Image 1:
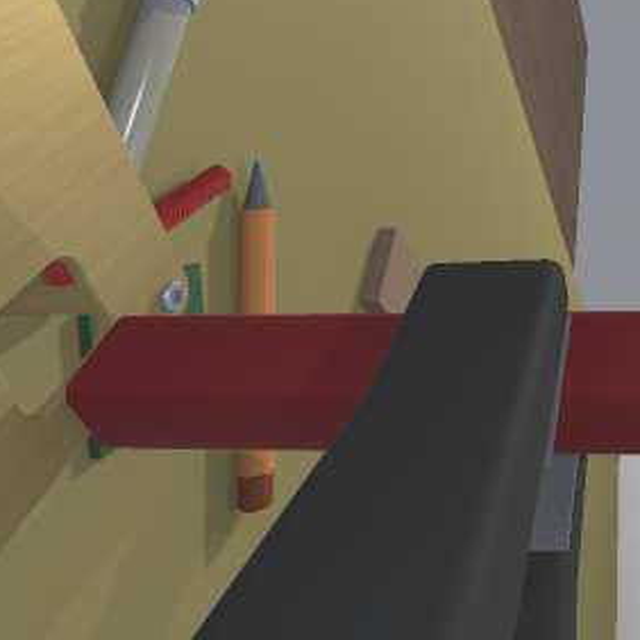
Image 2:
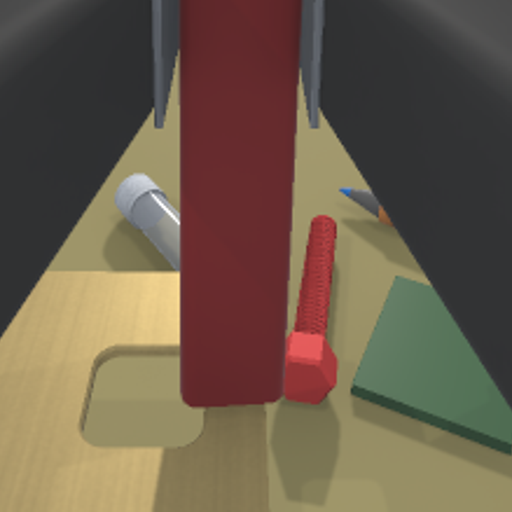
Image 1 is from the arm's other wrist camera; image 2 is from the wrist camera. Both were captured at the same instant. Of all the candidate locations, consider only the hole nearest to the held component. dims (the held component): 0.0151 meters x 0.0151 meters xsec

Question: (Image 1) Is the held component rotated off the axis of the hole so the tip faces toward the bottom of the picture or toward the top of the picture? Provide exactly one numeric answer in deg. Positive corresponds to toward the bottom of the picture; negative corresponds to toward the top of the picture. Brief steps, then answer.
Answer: Tip at x=115, y=380
50 mm back along its center line: x=430, y=380
If it were straight, that would be at x=430, y=375
The difference has a component of 5.3 px toward the bottom of the picture
At about 7.3 px/mm, that's 5.3 / 7.3 = 0.7 mm
Its back end leans asin(0.7 / 50) = 1° that way, so its tip points toward the top of the picture
Answer: -1

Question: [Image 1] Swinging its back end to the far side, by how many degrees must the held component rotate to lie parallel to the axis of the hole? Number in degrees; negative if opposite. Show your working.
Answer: If it were straight, the held component would be seen about 52° from end-on
It's seen about 51° from end-on
Its back end leans 52 - 51 = 1° to the near side, so its tip points to the far side
Answer: +1

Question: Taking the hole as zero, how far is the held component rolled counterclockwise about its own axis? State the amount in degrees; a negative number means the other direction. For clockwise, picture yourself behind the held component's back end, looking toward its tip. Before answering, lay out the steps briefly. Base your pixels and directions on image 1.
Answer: Across its tip, its midline runs from x=83, y=425 to x=145, y=340
Matched to the hole, that would run from x=81, y=422 to x=146, y=342
So it's rolled about 5° counterclockwise
Answer: +5

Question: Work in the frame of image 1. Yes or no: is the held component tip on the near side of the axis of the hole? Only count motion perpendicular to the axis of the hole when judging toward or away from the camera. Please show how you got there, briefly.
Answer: Image 1: tip at x=115, y=380, hole at x=52, y=335
Image 2: tip at x=230, y=364, hole at x=147, y=392
Let g be the gap along the axis, d the offset away from image 1's camera, and s the offset downward in image 1
s ≈ 6.5 mm
In image 1 it looks 9.0 mm out along the axis: 0.74 g + 0.67 d - 0.02 s = 9.0
In image 2 it looks 12.6 mm across the axis (right is positive): 0.82 d + 0.57 s = 12.6
Solving: g = 2.5 mm, d = 10.8 mm
Answer: No

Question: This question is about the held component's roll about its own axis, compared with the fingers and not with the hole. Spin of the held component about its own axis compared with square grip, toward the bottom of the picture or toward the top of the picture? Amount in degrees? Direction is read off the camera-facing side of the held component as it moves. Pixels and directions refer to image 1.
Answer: Down, 5°
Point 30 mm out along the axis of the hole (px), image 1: x=250, y=331
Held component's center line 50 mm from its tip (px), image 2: x=236, y=64
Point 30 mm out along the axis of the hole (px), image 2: x=142, y=219
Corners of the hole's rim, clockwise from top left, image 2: x=99, y=346, x=207, y=346, x=202, y=444, x=77, y=444
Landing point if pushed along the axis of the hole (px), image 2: x=230, y=377
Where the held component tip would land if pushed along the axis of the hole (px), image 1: x=100, y=380

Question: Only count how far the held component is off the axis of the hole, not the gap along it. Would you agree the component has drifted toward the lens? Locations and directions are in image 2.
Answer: No

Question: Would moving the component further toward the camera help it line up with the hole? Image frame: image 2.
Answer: Yes
